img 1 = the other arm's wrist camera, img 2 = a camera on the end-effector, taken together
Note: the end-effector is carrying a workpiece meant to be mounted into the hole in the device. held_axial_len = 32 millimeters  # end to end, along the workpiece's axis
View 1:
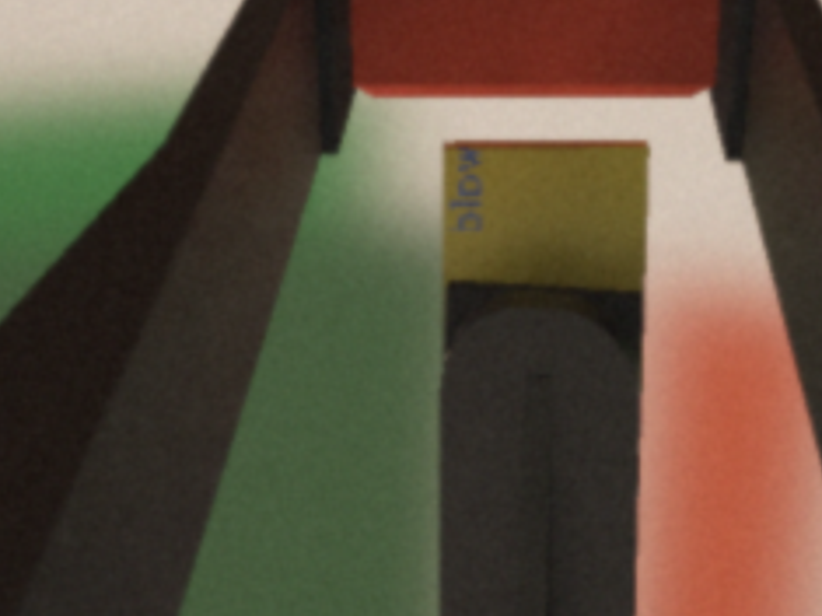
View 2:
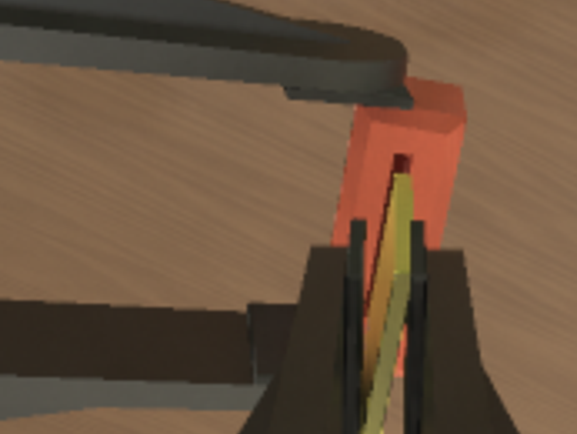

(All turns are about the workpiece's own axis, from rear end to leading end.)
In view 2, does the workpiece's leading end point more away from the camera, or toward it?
Away
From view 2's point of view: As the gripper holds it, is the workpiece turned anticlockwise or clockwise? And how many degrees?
Clockwise, 9 deg
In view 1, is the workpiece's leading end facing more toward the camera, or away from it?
Toward
